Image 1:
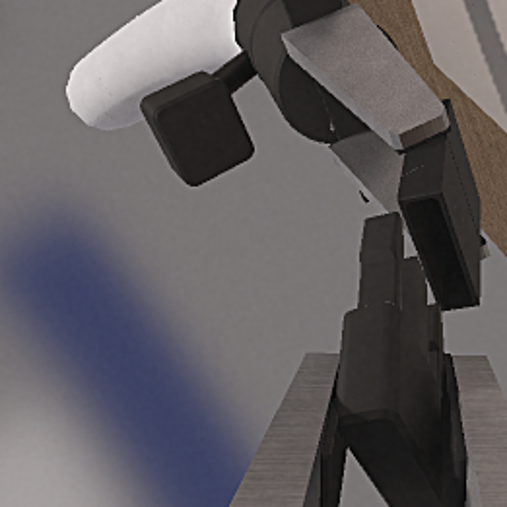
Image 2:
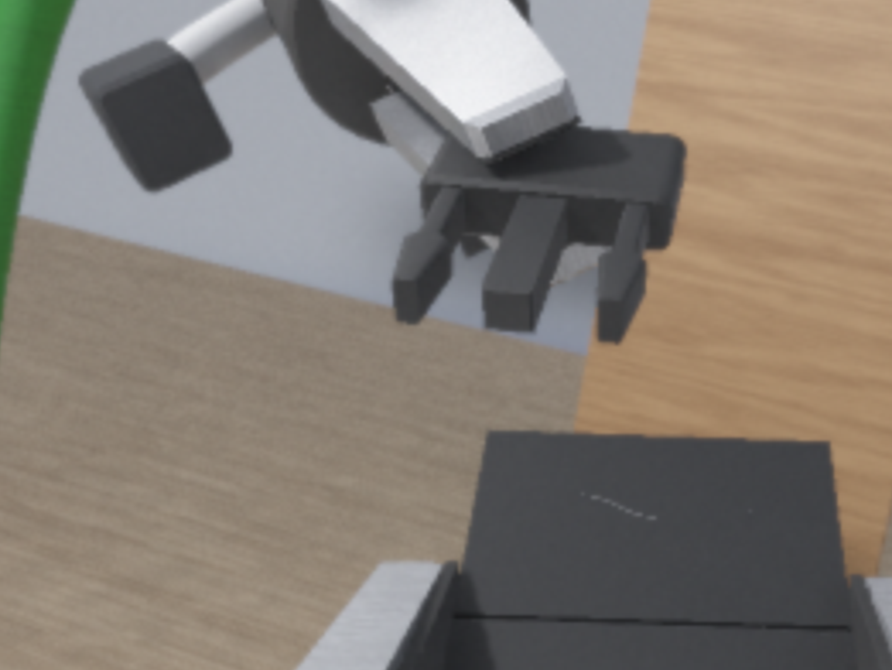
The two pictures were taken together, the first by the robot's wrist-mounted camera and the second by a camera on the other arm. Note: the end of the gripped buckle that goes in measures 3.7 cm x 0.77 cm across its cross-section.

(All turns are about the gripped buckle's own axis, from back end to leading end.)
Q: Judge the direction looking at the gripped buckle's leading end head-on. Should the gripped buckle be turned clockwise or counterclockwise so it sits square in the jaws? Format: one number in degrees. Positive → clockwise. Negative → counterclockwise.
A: -18.9
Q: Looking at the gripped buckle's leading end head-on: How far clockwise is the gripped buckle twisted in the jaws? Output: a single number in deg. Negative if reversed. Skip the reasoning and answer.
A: +18.9
